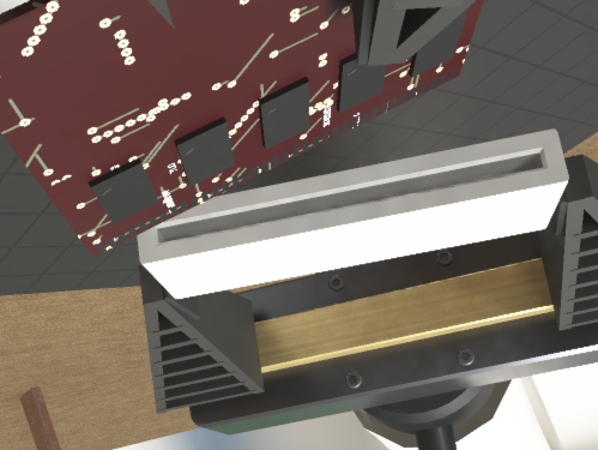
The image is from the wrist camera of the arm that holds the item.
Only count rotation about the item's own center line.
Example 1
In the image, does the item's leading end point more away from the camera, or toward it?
away

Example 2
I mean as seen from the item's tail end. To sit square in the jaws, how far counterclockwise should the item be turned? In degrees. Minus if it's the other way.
-25

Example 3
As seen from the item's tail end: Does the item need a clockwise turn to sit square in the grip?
yes

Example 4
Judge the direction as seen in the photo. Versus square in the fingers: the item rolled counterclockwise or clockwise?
counterclockwise
